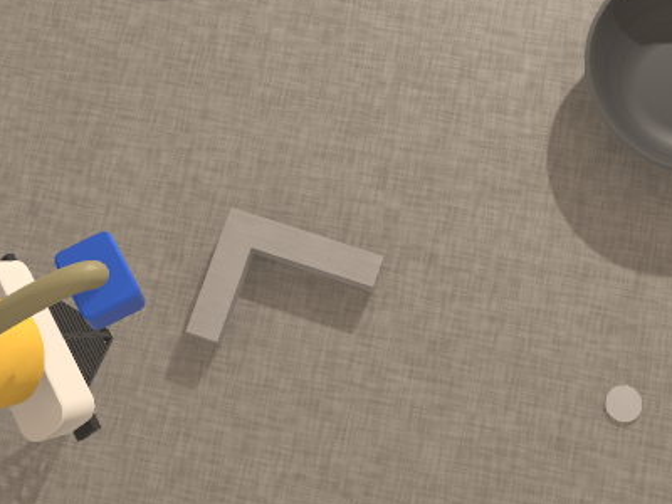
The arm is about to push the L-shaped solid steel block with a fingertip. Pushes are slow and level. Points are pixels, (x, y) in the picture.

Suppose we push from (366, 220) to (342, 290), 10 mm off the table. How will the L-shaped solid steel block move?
It slides, and turns clockwise by about 30° (seen from above).
